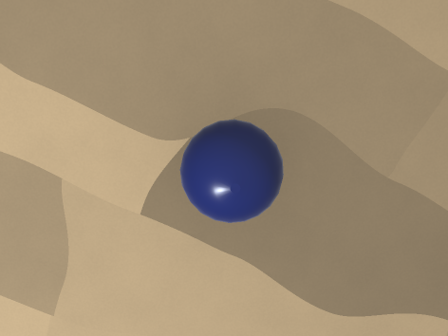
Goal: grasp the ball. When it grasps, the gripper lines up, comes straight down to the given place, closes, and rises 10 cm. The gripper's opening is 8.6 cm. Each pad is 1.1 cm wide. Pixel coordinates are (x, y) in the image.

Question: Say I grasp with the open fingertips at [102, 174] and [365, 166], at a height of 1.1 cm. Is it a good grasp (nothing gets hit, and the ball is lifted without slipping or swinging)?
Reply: Yes
